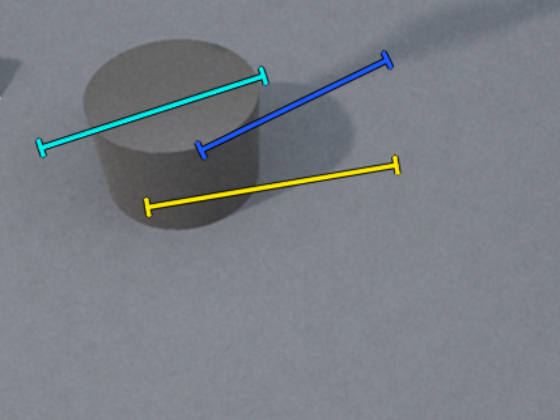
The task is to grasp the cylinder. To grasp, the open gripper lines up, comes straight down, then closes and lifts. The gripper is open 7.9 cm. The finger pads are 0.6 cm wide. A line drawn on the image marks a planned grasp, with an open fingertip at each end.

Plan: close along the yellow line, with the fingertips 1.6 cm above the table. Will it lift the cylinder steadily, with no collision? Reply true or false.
false
